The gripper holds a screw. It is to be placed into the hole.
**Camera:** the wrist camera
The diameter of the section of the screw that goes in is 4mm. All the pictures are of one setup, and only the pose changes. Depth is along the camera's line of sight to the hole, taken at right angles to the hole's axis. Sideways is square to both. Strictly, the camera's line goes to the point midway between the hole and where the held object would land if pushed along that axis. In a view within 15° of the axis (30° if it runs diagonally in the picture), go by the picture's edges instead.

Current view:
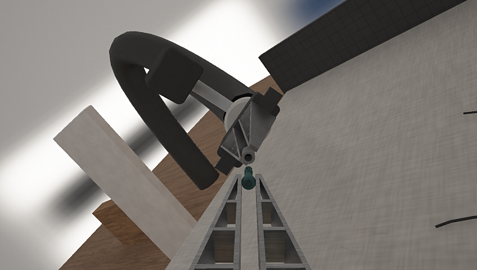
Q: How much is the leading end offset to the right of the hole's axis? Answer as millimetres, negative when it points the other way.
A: 0.0
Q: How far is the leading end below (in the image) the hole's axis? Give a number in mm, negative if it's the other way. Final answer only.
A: +0.1
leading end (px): (248, 169)

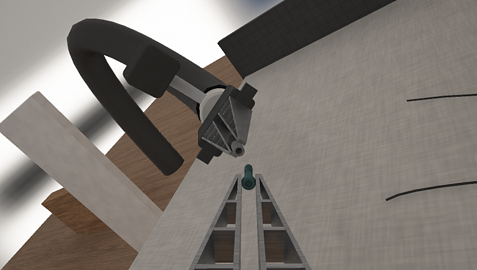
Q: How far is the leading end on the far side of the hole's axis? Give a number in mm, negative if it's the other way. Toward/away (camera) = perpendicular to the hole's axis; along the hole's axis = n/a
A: -6.5
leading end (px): (248, 167)

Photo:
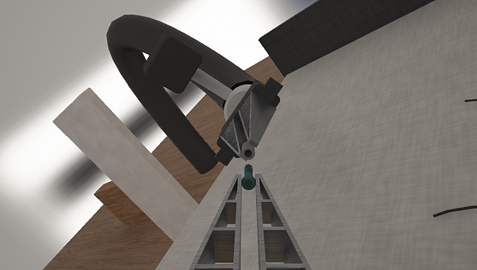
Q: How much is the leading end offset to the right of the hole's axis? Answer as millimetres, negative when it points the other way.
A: 0.0
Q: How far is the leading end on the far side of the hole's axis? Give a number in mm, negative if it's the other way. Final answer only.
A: 0.0
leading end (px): (248, 167)

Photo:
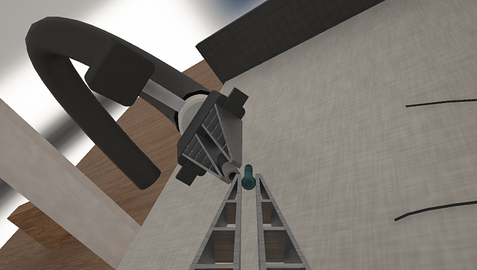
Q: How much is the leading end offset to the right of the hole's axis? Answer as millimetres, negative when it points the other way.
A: +7.1
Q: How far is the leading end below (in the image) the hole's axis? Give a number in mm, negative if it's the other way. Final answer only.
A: -5.4
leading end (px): (248, 167)

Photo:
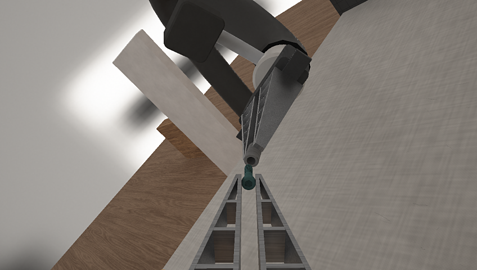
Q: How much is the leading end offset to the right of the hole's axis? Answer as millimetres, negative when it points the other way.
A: -0.2
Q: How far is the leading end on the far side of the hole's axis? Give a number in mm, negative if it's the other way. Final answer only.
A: +1.0
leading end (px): (248, 167)

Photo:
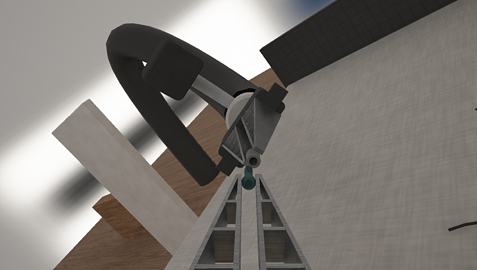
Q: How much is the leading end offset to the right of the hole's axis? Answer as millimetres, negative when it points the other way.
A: -2.7
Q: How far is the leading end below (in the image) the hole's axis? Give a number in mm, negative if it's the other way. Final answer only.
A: +1.3
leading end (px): (248, 169)

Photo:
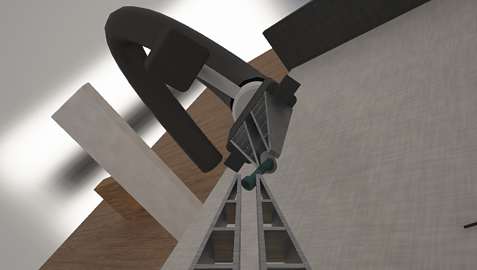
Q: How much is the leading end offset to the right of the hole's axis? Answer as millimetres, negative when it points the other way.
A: +1.1
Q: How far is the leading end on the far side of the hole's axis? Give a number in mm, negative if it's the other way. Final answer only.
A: -3.1
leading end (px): (270, 160)

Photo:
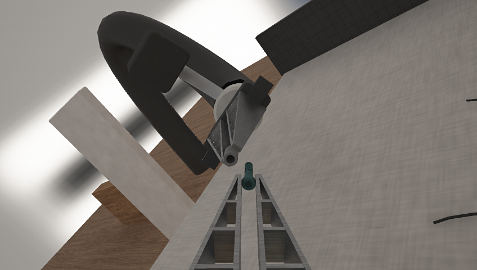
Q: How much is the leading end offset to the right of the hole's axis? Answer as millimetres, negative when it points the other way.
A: +9.6
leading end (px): (248, 165)
